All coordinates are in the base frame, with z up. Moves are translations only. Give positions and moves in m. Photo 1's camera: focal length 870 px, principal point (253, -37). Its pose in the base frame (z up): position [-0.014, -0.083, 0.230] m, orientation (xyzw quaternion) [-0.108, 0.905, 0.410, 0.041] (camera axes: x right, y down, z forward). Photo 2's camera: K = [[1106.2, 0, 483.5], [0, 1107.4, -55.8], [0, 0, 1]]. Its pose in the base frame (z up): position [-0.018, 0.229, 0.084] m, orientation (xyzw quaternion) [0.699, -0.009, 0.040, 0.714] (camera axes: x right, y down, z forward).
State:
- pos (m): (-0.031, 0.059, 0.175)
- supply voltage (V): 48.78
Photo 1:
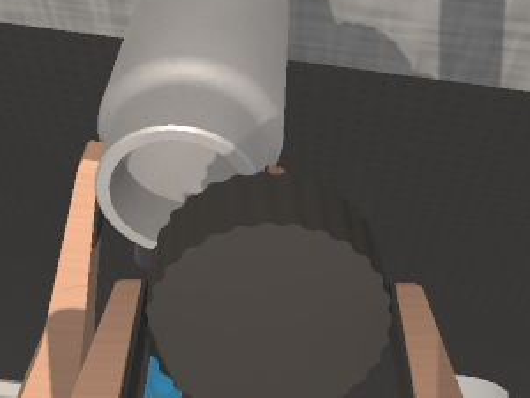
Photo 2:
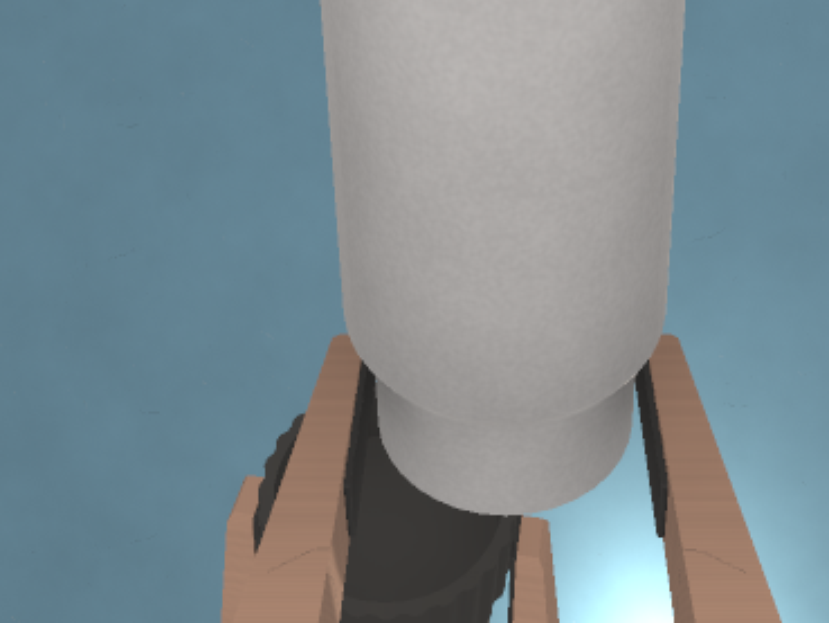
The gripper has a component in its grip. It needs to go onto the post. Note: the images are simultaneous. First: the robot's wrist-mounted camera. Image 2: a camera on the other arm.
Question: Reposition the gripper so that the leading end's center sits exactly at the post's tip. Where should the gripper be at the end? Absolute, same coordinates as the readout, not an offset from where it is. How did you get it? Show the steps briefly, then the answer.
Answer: Now at (-0.031, 0.059, 0.175)
Move by (0.018, 0.018, -0.018)
x: -0.031 + 0.018 = -0.013
y: 0.059 + 0.018 = 0.077
z: 0.175 - 0.018 = 0.157
=> (-0.013, 0.077, 0.157)
